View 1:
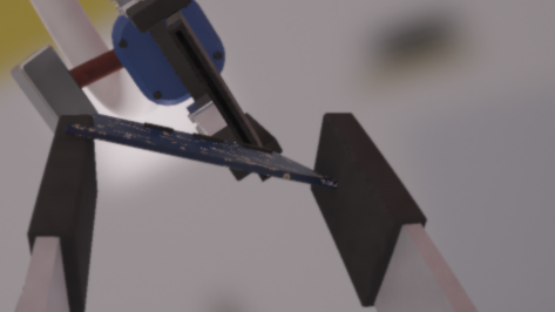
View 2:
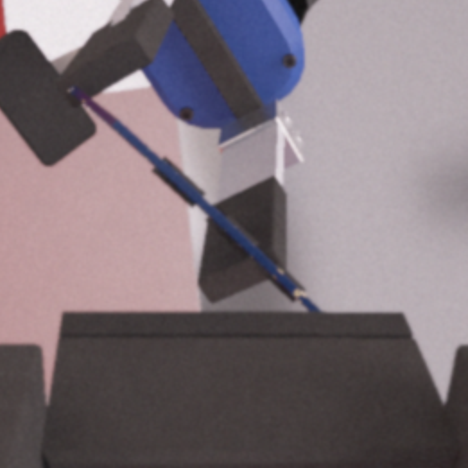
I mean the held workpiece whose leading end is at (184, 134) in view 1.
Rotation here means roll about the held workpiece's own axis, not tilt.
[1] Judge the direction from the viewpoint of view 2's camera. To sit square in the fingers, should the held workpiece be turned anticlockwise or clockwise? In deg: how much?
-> Clockwise, 13°
